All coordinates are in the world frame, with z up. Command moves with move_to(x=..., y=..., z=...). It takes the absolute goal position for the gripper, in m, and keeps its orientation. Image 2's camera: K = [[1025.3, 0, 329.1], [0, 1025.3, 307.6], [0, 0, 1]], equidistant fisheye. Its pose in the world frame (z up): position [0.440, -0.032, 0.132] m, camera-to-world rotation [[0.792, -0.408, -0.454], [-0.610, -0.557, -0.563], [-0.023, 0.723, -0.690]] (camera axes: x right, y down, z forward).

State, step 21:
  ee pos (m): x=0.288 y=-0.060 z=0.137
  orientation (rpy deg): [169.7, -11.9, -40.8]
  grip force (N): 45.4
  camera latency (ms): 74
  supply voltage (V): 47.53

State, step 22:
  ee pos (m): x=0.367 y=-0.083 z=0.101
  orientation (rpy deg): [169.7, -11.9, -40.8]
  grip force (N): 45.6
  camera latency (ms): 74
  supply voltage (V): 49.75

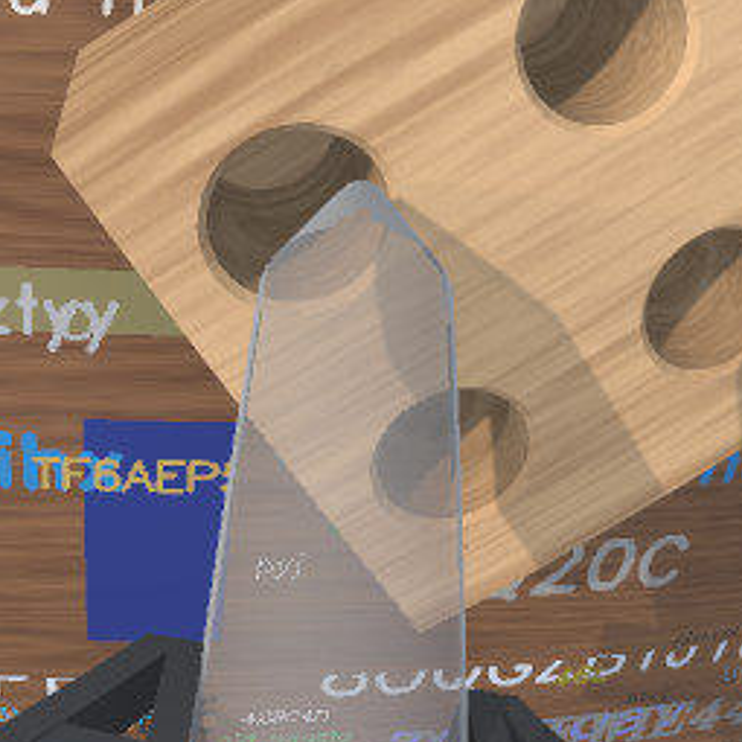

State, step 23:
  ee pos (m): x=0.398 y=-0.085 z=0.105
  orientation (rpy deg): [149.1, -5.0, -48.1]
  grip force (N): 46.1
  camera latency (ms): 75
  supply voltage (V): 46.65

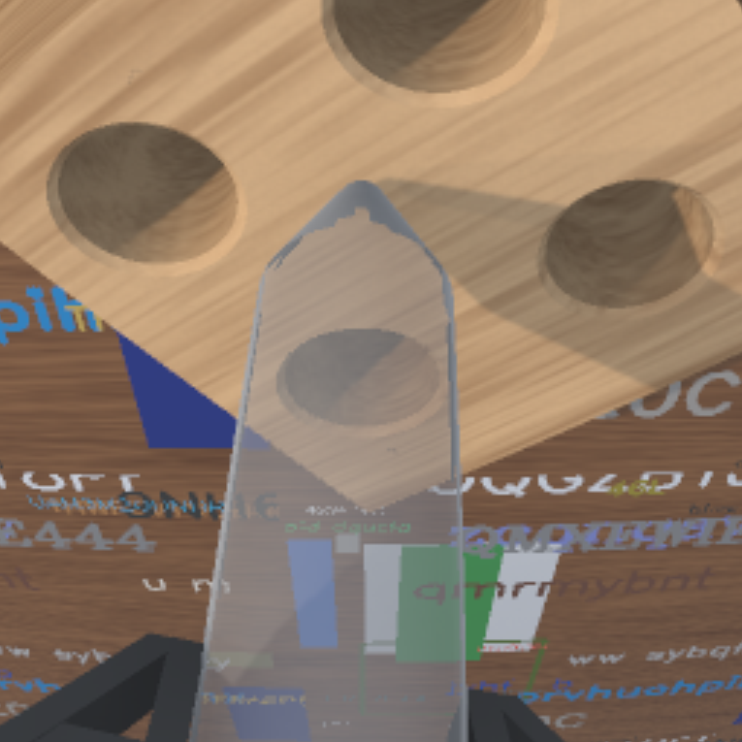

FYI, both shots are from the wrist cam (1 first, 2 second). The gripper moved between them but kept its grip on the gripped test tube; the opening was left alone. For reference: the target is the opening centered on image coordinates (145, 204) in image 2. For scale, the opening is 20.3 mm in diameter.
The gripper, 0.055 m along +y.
move_to(x=0.398, y=-0.030, z=0.105)
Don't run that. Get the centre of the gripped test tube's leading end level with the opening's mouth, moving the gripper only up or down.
move_to(x=0.398, y=-0.085, z=0.102)
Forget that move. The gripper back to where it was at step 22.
move_to(x=0.367, y=-0.083, z=0.101)
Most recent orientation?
[149.1, -5.0, -48.1]
